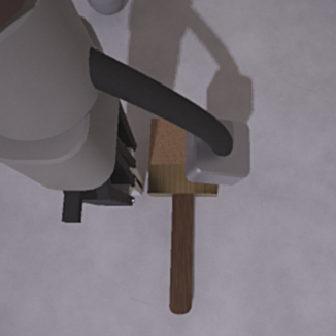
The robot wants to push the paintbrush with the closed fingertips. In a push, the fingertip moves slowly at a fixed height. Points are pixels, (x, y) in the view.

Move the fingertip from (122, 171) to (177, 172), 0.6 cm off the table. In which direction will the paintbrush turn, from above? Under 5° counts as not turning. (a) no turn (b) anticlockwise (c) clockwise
c
